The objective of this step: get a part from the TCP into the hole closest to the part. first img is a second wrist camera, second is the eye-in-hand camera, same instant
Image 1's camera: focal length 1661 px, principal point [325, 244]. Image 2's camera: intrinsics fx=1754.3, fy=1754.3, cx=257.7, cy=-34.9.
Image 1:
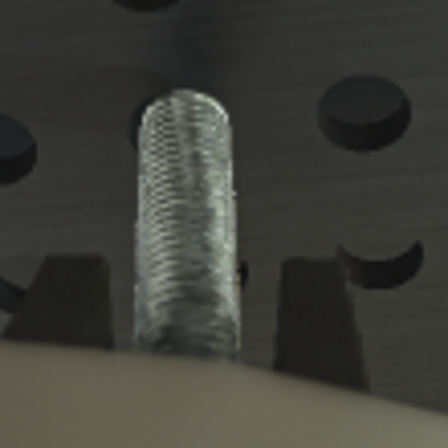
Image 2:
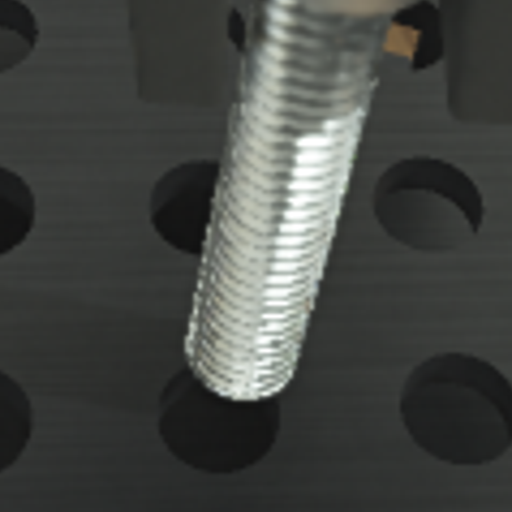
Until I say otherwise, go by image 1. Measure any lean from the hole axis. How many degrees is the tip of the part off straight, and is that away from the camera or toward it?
5°, away from the camera

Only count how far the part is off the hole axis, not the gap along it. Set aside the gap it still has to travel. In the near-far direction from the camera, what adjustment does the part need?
Move it farther from the camera.

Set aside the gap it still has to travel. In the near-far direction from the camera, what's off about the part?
It's too near the camera.

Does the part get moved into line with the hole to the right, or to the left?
left

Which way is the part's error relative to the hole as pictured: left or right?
Right

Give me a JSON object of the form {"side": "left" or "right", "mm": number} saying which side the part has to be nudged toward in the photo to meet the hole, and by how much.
{"side": "left", "mm": 0.8}

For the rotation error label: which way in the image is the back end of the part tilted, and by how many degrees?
Right, 3°
